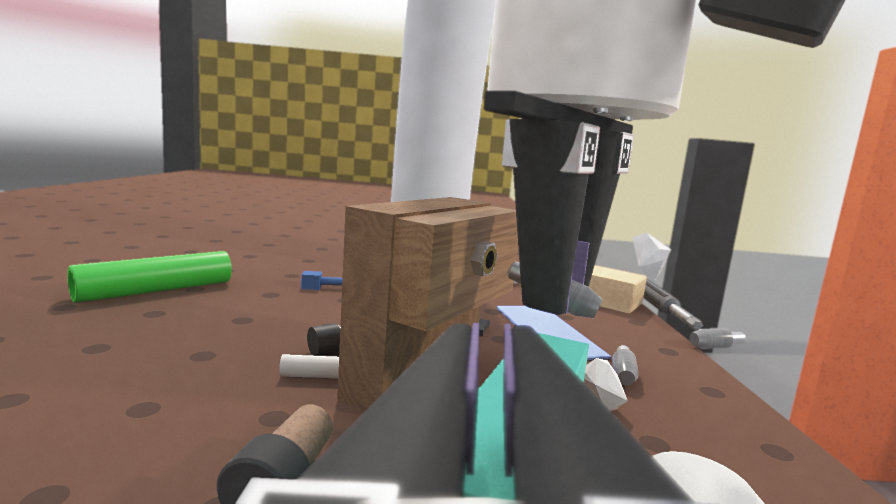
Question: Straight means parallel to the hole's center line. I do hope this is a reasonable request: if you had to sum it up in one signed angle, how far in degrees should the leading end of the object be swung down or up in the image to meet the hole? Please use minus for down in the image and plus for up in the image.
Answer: -12°
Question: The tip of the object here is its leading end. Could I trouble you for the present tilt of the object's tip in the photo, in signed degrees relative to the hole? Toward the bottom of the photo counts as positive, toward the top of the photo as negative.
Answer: -12°
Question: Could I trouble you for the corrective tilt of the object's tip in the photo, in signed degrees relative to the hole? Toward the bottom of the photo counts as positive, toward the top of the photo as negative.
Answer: +12°
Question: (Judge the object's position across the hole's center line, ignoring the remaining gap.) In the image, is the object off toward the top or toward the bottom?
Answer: Bottom
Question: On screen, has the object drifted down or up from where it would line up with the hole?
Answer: Down
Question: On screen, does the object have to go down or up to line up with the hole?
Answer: Up
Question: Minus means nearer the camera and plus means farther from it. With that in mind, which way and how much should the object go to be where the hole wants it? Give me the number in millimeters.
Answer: +8.7 mm
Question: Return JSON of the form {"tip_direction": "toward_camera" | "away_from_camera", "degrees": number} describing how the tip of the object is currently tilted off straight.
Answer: {"tip_direction": "toward_camera", "degrees": 13}
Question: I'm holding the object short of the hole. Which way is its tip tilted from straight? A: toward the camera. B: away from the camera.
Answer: A
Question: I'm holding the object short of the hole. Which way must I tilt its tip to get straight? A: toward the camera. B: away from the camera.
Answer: B
